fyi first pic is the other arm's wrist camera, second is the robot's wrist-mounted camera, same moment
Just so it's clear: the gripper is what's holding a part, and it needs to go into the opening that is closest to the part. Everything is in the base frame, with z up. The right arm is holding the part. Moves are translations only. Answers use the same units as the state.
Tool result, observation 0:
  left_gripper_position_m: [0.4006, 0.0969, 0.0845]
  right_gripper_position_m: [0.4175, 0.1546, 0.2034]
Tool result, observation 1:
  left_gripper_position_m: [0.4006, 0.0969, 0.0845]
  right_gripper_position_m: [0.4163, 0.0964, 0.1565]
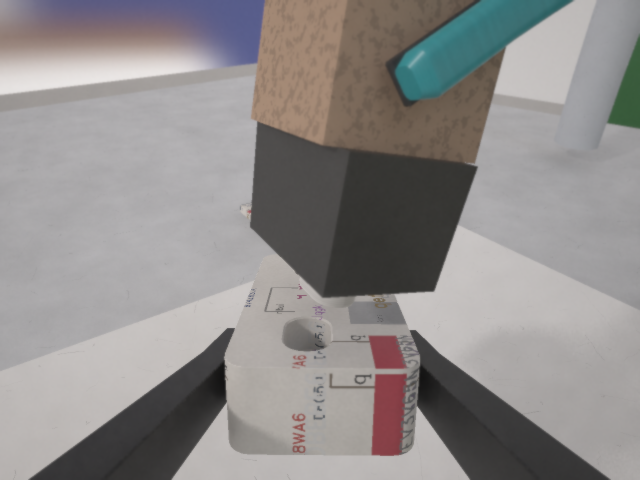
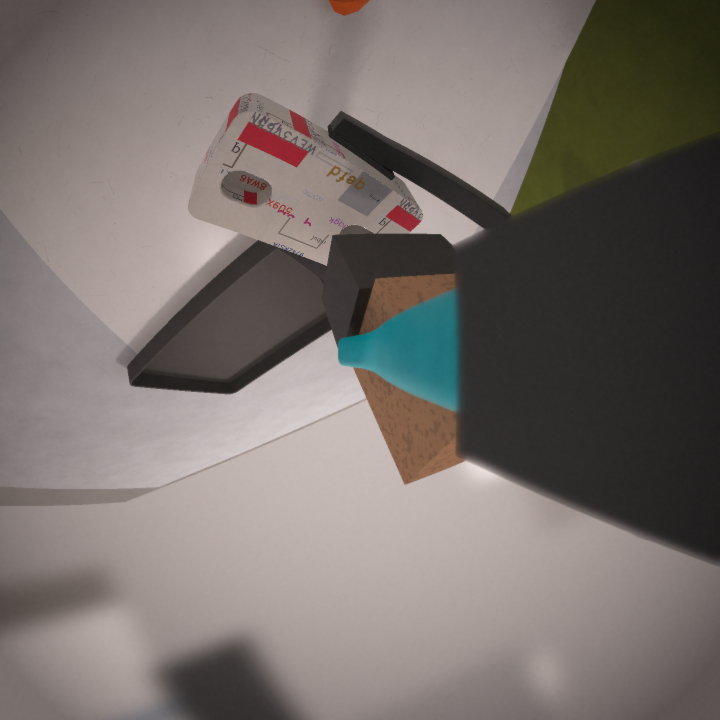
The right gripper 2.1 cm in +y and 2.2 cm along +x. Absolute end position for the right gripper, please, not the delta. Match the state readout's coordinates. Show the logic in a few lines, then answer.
Now at [0.4163, 0.0964, 0.1565]
Move by [0.0220, 0.0210, 0.0000]
x: 0.4163 + 0.0220 = 0.4383
y: 0.0964 + 0.0210 = 0.1174
z: 0.1565 + 0.0000 = 0.1565
Answer: [0.4383, 0.1174, 0.1565]
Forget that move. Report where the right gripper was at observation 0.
[0.4175, 0.1546, 0.2034]
